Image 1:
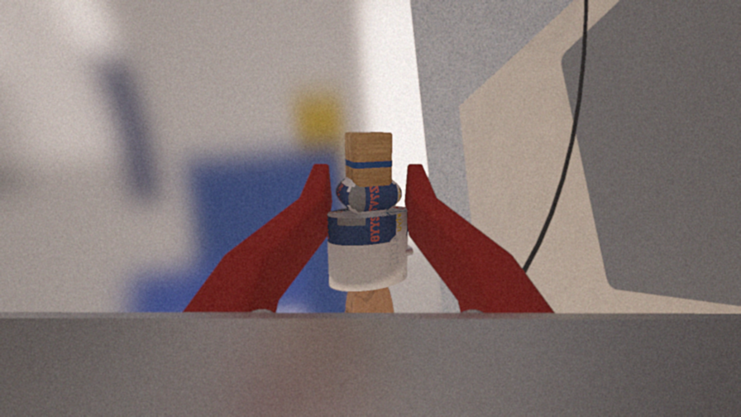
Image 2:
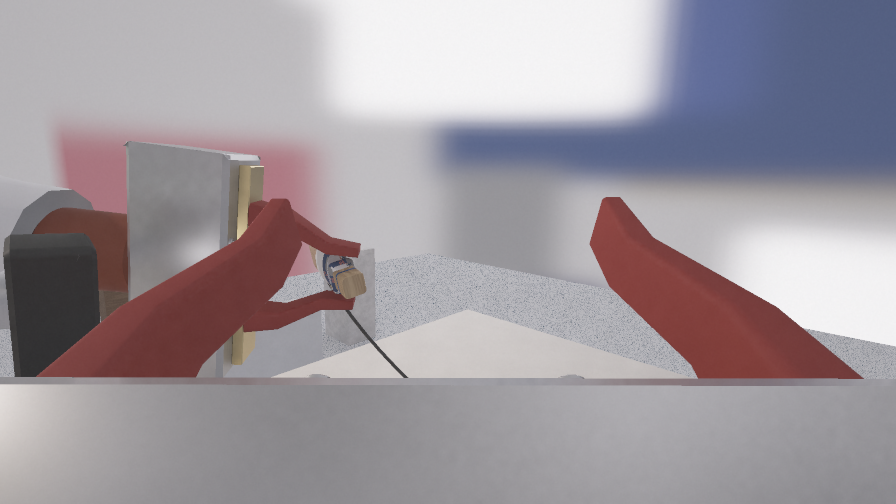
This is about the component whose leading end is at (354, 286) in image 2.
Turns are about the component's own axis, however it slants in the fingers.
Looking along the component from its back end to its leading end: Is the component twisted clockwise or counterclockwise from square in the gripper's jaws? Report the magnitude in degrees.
18 degrees clockwise
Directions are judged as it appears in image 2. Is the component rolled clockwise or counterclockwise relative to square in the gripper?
counterclockwise
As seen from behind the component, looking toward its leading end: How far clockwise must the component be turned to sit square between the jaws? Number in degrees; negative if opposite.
-18
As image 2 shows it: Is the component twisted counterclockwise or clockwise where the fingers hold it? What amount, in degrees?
18 degrees counterclockwise
